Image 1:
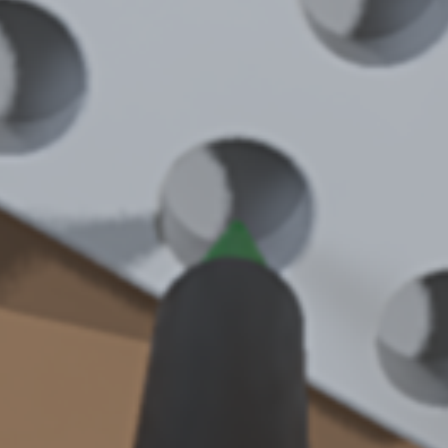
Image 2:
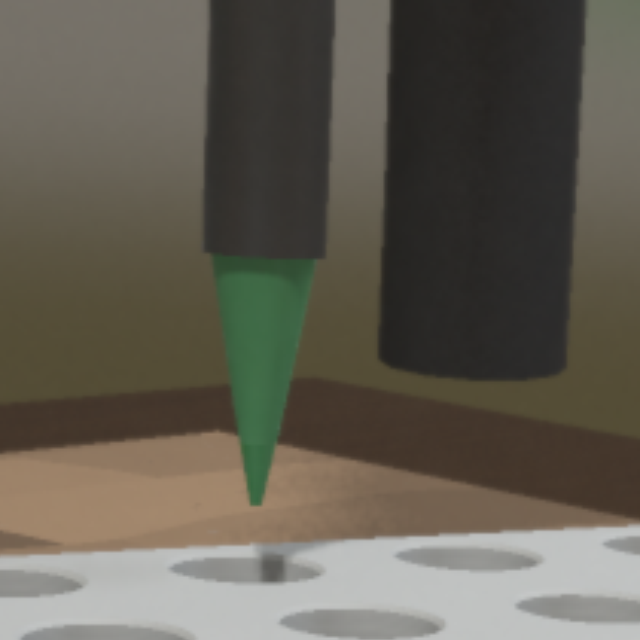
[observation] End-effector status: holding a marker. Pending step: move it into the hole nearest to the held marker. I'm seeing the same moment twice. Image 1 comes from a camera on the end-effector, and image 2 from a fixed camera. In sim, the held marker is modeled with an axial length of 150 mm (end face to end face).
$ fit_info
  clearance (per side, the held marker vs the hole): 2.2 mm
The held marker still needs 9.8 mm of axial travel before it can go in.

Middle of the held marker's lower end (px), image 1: (236, 225)
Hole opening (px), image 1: (236, 215)
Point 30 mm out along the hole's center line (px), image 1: (239, 284)
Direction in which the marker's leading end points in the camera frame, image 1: [0.03, -0.46, 0.89]
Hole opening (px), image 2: (244, 567)
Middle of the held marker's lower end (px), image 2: (255, 505)
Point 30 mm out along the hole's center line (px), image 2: (251, 370)
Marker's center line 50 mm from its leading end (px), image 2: (266, 170)
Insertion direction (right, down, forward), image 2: [-0.06, 0.97, 0.24]
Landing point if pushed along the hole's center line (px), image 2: (253, 568)
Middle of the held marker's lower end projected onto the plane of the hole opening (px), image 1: (236, 205)

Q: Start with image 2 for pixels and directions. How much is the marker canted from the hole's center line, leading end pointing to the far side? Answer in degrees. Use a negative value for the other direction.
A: -2.6

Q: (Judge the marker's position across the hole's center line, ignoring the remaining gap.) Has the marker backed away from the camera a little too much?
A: No

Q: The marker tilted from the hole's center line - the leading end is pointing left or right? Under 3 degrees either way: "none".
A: none

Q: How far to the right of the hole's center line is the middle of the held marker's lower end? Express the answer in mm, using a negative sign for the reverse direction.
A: 1.3

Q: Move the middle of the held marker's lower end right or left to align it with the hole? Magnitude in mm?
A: Left, 1.3 mm
